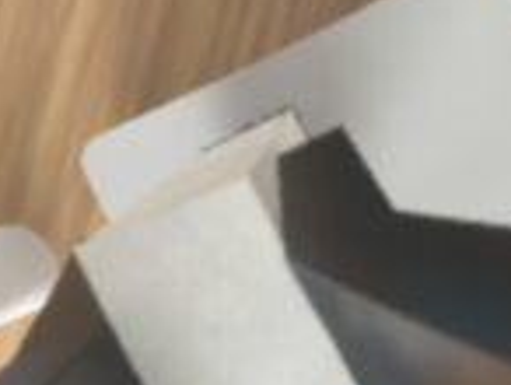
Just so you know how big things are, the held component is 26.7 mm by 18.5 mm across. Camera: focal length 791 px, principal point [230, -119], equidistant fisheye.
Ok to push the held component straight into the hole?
Yes. It's lined up and straight, so slide it straight in.
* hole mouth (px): [279, 192]
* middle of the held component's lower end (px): [277, 198]
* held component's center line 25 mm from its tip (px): [263, 231]
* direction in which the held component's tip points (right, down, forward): [0.13, 0.20, 0.97]
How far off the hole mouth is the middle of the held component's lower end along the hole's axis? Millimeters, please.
Can't tell exactly from nearly end-on: probably 0 to 14 mm. A side view would help.
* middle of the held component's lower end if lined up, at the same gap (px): [277, 198]
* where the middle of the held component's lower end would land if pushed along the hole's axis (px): [279, 193]
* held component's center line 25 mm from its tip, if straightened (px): [263, 231]
